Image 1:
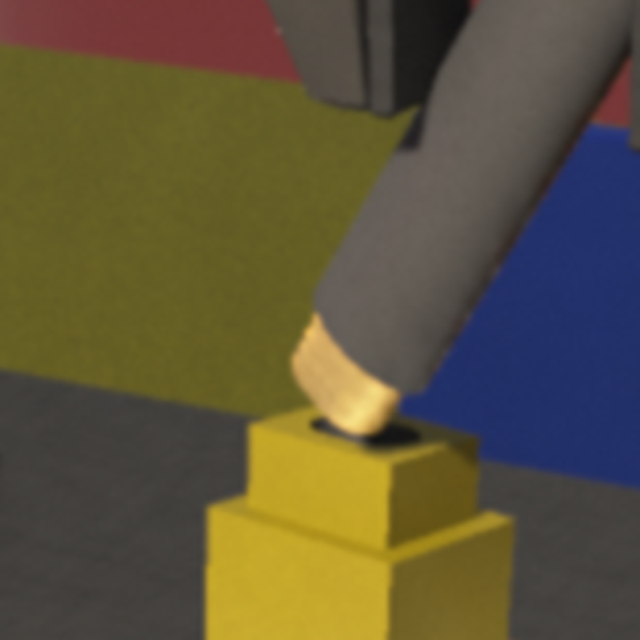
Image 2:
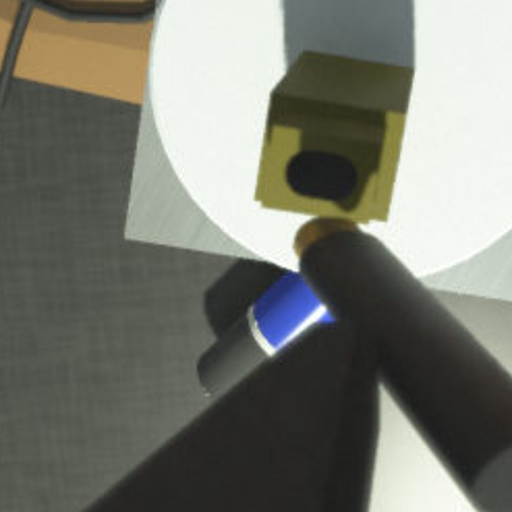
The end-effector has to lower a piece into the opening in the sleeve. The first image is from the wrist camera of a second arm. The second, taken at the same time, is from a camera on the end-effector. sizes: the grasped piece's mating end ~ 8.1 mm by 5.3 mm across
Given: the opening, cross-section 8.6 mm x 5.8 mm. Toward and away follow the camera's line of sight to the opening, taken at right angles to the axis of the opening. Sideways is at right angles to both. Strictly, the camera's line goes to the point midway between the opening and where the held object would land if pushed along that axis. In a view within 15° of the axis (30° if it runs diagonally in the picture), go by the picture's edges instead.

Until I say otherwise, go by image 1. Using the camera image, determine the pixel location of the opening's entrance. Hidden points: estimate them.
(365, 430)

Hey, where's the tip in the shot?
(337, 393)

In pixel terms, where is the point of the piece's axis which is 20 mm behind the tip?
(471, 167)

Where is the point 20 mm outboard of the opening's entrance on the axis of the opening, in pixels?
(377, 145)

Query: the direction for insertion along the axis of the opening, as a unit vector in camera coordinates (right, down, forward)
[-0.05, 0.92, 0.38]

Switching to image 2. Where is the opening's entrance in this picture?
(321, 175)

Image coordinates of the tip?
(325, 238)

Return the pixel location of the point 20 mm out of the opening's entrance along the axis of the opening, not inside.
(288, 251)

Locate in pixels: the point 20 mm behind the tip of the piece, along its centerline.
(407, 335)

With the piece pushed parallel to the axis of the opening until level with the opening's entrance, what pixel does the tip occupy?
(330, 223)

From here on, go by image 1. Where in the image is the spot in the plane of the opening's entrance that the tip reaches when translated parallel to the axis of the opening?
(335, 451)

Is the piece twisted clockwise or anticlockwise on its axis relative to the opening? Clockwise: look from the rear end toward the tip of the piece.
Clockwise

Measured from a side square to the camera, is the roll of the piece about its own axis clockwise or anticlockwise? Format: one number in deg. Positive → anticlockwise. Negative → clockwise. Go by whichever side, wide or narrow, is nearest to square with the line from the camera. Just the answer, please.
-33

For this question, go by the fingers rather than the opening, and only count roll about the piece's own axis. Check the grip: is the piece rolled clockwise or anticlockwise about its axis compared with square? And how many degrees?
Clockwise, 17°

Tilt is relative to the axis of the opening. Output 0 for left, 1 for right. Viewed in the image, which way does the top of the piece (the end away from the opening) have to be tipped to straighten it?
0

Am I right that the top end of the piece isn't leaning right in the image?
No

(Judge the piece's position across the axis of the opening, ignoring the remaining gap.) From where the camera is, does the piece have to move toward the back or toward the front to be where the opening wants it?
back

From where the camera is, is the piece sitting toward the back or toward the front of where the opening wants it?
front

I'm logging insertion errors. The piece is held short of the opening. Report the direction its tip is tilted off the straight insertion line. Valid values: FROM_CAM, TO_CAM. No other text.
FROM_CAM

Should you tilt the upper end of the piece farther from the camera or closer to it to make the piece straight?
farther

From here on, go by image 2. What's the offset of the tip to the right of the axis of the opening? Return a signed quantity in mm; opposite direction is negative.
3.0
